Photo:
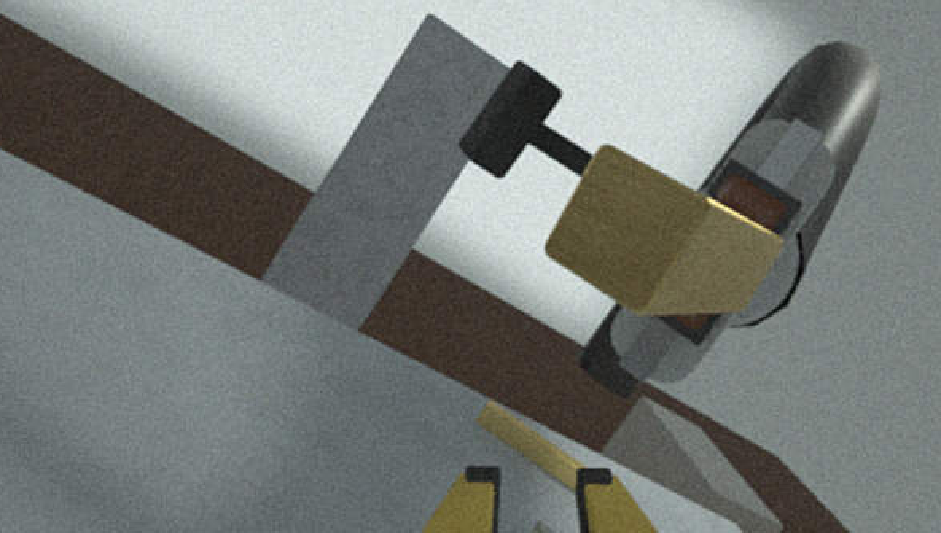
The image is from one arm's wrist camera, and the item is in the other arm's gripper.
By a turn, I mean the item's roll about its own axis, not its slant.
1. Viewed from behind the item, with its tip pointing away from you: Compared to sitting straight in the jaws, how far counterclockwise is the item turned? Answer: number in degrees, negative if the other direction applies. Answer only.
-4
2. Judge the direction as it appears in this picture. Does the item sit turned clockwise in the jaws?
no
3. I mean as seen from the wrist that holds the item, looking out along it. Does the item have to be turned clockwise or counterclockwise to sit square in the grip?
counterclockwise
